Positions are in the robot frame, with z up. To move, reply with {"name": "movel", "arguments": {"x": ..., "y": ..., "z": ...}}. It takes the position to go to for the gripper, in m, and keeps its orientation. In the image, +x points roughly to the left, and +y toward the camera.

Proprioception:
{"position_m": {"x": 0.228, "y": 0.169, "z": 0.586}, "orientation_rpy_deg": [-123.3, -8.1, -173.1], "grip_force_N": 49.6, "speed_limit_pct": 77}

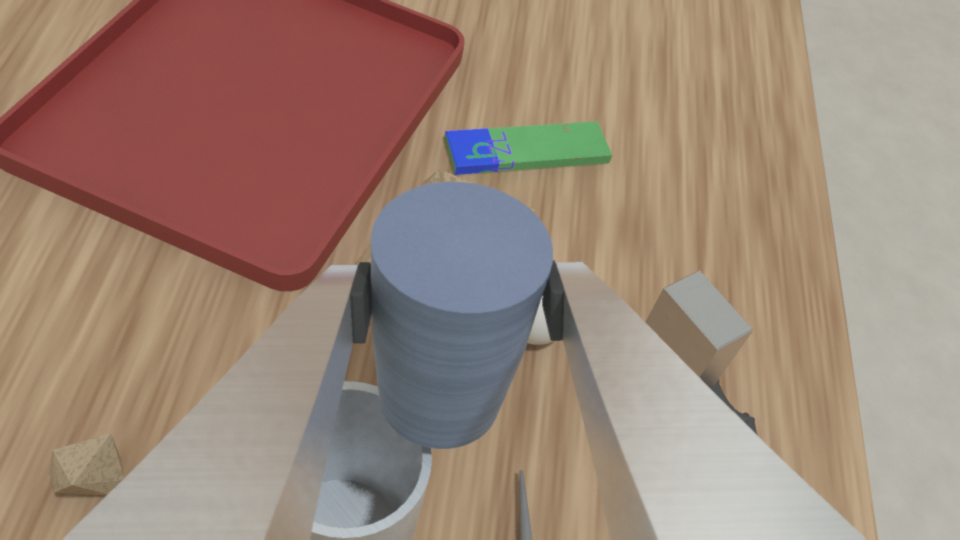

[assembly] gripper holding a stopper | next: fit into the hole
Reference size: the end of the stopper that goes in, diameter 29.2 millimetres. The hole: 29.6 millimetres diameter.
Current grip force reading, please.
49.6 N

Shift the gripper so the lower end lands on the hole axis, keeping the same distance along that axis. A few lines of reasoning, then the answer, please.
Now at {"x": 0.228, "y": 0.169, "z": 0.586}
Move by {"x": 0.016, "y": 0.014, "z": 0.000}
x: 0.228 + 0.016 = 0.244
y: 0.169 + 0.014 = 0.183
z: 0.586 + 0.000 = 0.586
=> {"name": "movel", "arguments": {"x": 0.244, "y": 0.183, "z": 0.586}}
